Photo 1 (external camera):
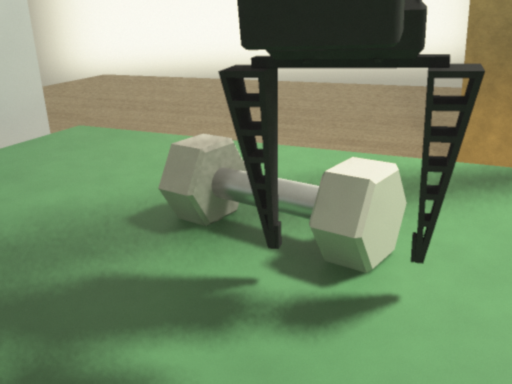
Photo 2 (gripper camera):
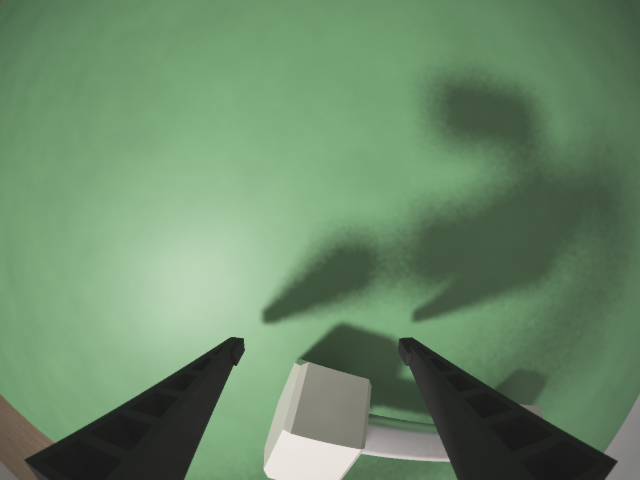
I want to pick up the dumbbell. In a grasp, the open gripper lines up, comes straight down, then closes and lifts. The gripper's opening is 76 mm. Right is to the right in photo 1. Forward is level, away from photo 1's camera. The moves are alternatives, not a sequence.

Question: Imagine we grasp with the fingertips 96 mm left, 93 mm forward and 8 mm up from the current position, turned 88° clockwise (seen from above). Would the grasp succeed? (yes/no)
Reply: no

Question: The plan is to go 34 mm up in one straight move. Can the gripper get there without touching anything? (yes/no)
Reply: yes

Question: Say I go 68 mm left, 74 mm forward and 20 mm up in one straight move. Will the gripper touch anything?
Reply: Yes.

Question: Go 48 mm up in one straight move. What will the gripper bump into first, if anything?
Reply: Nothing

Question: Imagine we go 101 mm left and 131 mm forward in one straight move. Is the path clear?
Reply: No.
